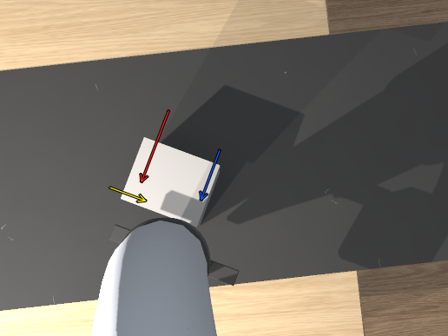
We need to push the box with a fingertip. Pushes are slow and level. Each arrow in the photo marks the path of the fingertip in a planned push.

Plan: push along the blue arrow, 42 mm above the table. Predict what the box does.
It slides, and turns clockwise by about 30° (seen from above).
